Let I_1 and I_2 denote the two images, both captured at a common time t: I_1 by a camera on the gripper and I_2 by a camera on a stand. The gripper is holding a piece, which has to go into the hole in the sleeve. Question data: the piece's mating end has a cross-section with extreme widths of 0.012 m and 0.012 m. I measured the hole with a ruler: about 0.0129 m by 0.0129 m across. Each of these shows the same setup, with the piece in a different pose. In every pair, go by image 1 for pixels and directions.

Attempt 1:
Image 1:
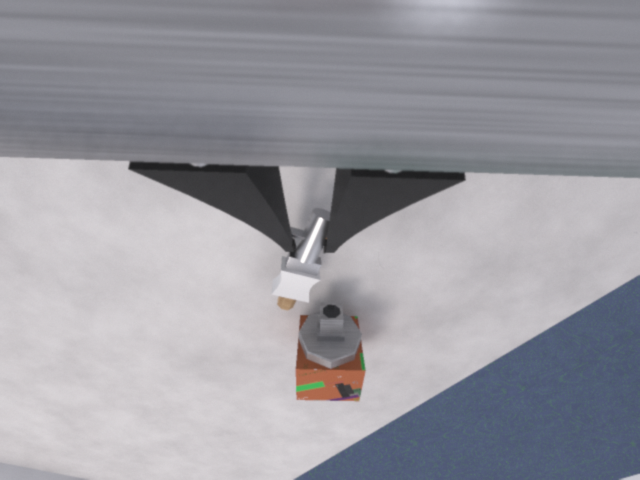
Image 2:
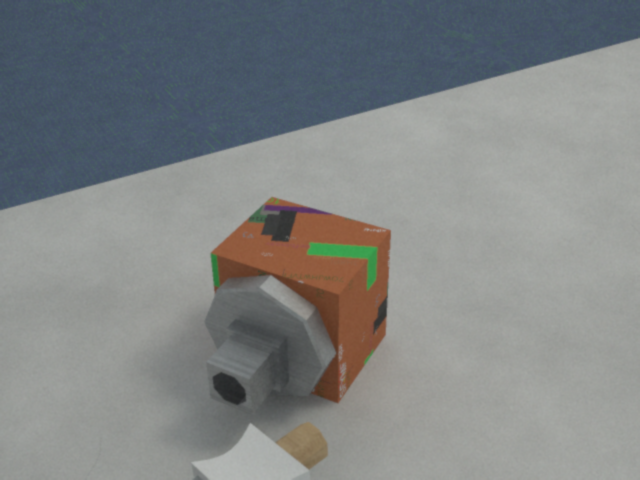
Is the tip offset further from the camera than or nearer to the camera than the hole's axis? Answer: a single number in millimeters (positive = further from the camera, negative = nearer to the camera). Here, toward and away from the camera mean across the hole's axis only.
3

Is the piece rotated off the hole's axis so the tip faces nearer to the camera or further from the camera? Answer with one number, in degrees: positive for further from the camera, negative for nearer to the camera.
1

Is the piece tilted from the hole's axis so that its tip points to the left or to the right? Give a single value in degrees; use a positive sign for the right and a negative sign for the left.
-19

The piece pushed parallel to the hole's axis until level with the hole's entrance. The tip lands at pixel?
[285, 308]

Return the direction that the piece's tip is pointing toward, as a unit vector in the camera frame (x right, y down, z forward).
[-0.36, 0.79, 0.50]

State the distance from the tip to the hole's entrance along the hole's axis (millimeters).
5 mm

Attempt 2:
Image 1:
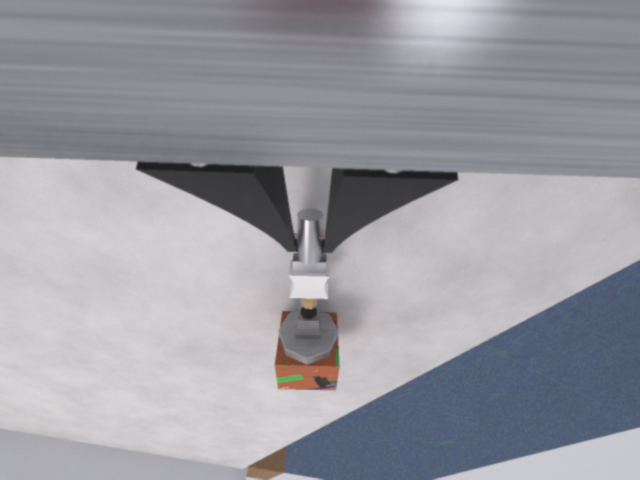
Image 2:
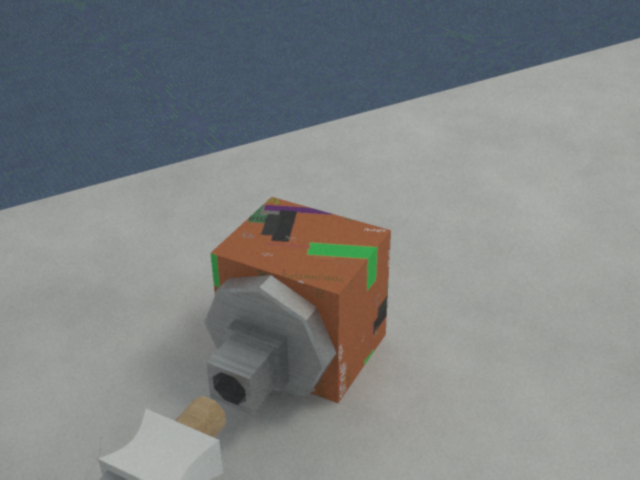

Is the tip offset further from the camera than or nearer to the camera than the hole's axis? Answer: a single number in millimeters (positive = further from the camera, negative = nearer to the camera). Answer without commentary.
0

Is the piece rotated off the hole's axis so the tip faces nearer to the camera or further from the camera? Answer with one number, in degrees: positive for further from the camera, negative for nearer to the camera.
0

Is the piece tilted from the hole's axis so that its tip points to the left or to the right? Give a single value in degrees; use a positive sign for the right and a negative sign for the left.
0

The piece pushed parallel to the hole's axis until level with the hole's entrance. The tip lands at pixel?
[309, 311]

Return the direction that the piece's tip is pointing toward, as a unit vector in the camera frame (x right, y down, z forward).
[-0.03, 0.79, 0.62]

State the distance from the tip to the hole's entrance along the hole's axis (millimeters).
11 mm

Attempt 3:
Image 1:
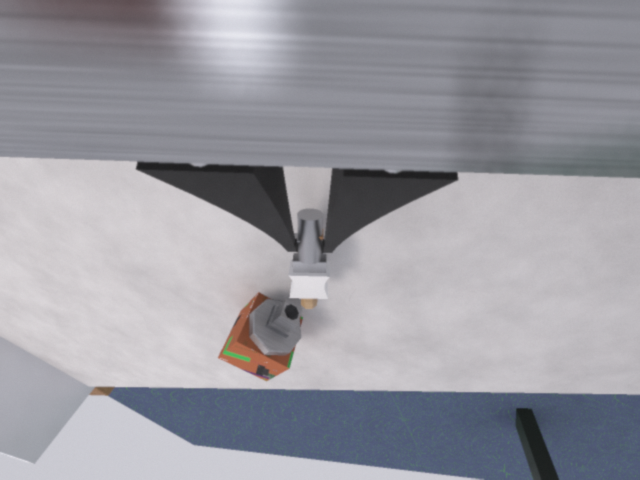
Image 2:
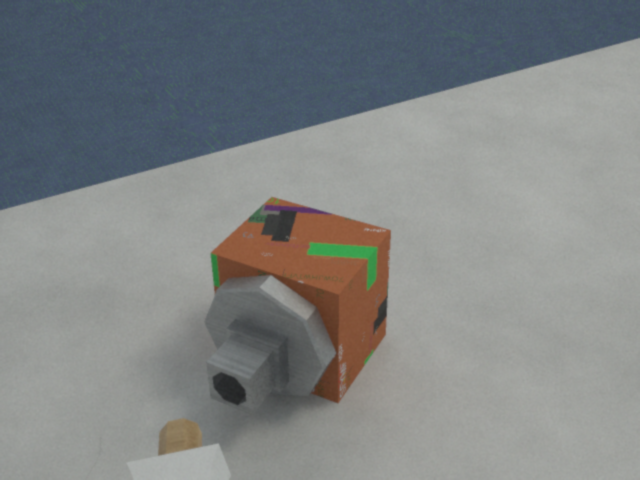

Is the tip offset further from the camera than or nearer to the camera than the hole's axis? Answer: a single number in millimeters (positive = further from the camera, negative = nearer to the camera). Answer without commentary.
-1

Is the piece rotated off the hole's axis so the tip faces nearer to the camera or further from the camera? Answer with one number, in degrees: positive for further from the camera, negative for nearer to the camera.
17

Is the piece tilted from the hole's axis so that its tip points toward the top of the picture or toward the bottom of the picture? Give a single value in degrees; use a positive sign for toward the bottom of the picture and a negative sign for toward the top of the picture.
30

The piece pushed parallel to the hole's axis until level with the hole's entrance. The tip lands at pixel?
[292, 315]

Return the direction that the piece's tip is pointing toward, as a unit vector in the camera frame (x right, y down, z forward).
[-0.03, 0.79, 0.61]

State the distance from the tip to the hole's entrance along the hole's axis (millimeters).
24 mm

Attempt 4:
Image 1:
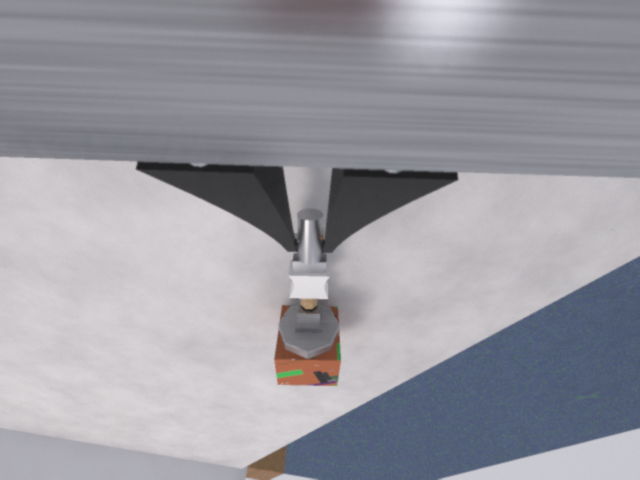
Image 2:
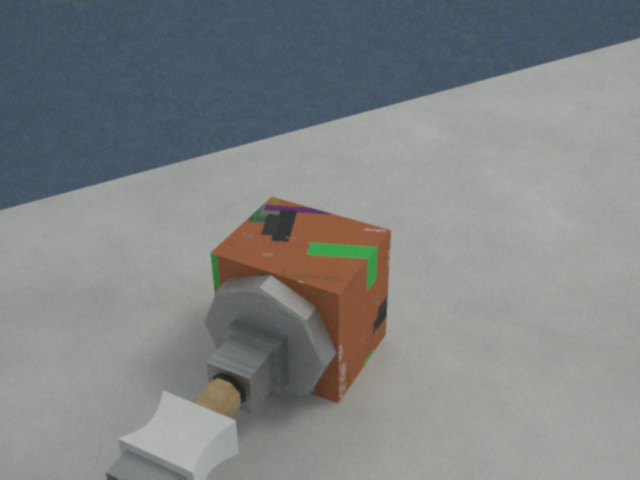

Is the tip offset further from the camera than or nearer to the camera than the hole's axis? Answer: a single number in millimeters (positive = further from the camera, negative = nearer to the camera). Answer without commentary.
0

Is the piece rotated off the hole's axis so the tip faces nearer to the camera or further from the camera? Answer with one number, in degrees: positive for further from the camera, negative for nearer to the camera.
0

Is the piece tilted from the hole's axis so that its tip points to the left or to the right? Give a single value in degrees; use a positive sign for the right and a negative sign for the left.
0

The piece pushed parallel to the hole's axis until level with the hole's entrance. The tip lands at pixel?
[309, 304]

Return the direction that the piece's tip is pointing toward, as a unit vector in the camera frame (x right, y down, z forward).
[-0.03, 0.79, 0.61]

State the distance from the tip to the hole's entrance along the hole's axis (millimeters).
2 mm

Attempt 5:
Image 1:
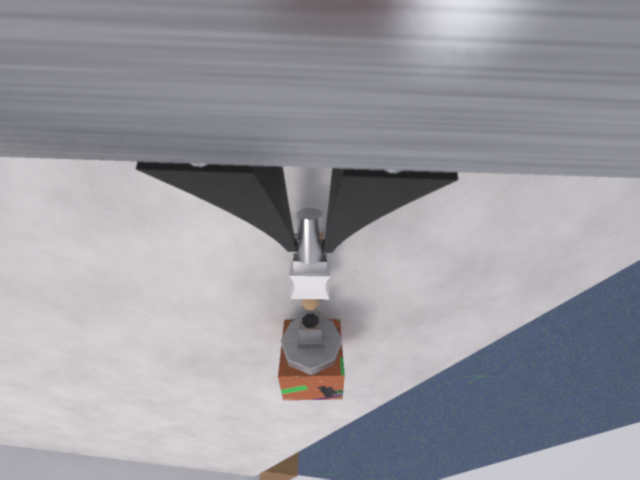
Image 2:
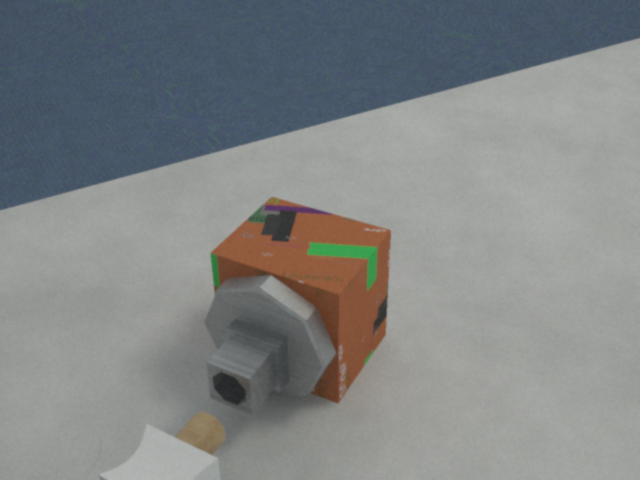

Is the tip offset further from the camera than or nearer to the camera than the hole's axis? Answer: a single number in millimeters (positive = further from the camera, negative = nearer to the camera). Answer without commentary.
7

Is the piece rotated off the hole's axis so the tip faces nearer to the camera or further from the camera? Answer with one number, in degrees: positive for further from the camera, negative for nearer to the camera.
-1

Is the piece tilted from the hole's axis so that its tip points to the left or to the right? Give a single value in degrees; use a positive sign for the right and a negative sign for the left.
-2

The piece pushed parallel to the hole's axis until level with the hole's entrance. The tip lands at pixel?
[310, 313]

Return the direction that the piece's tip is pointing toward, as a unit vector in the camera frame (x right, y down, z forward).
[-0.01, 0.80, 0.60]

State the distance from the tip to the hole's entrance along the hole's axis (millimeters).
11 mm
